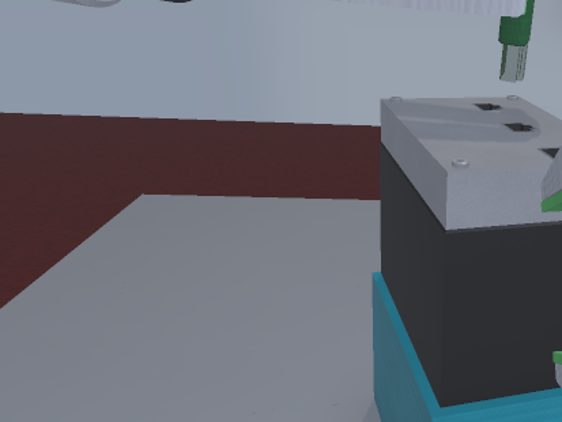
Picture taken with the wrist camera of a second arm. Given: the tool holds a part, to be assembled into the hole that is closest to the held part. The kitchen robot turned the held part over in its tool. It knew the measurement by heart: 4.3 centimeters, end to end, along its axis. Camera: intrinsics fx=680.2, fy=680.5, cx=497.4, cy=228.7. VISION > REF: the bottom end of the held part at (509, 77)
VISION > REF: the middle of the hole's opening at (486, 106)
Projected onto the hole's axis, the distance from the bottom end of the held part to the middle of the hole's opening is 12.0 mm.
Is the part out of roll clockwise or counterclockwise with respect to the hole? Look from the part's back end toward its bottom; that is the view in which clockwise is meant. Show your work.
Across its bottom, its midline runs from (499, 76) to (520, 79)
Matched to the hole, that would run from (499, 77) to (519, 77)
So it's rolled about 30° clockwise
=> Clockwise
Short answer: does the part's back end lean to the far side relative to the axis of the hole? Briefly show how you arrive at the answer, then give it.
If it were straight, the part would be seen about 81° from end-on
It's seen about 73° from end-on
Its back end leans 81 - 73 = 8° to the near side, so its bottom points to the far side
=> No
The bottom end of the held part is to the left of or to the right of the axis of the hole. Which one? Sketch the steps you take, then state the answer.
Bottom at (509, 77), hole at (486, 106)
Gap along the axis ≈ 12.0 mm
Pushed straight in, it lands at (508, 106)
Its miss has a component of 21.2 px right
Scale that way ≈ 2.4 px/mm
Offset = 21.2 / 2.4 = 8.8 mm
=> Right
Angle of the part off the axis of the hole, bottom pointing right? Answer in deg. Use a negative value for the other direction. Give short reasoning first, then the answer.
Bottom at (509, 77)
20 mm back along its center line: (515, 28)
If it were straight, that would be at (512, 27)
The difference has a component of 2.6 px right
At about 2.51 px/mm, that's 2.6 / 2.51 = 1.0 mm
Its back end leans asin(1.0 / 20) = 3° that way, so its bottom points left
=> -3
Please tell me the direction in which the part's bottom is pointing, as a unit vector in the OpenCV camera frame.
[-0.10, 0.86, 0.49]
